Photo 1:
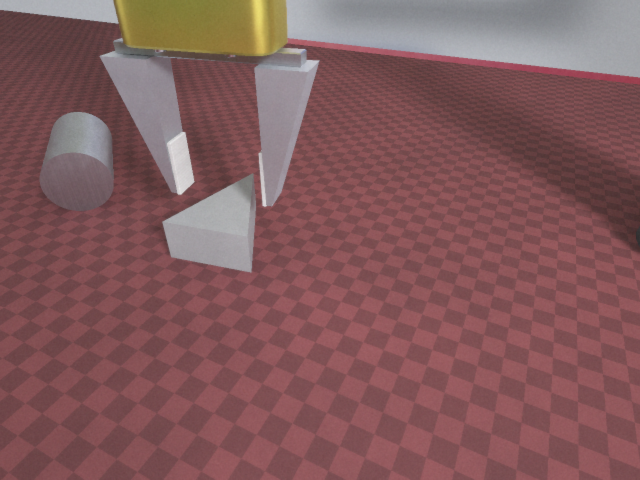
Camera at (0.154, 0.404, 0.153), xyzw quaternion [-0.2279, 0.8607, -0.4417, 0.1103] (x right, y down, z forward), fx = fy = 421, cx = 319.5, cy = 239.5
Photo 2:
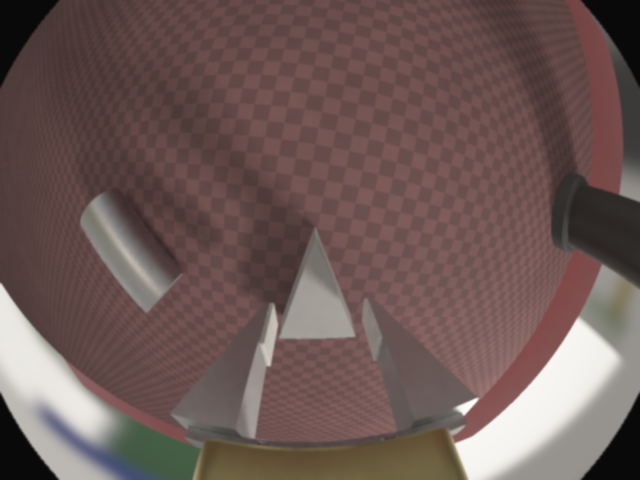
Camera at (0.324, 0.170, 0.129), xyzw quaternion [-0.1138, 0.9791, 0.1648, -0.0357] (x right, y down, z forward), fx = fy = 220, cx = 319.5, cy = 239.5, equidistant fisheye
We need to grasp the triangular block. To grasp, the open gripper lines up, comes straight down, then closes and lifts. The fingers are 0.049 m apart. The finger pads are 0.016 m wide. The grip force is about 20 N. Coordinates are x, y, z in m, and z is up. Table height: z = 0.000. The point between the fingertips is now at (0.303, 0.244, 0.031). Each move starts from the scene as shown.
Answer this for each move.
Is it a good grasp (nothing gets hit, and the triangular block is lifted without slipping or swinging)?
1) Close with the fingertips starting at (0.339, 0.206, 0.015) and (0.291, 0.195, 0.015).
Yes
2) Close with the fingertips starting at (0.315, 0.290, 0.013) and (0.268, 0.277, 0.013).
No
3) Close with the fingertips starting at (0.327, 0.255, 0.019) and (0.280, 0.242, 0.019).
Yes
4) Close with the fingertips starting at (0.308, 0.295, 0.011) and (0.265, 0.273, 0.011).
No
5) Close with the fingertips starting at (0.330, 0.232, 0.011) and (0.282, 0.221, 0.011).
Yes
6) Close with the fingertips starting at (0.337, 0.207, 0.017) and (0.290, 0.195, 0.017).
Yes
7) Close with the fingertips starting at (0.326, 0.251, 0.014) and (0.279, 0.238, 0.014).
Yes
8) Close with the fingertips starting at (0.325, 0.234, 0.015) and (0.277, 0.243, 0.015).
Yes
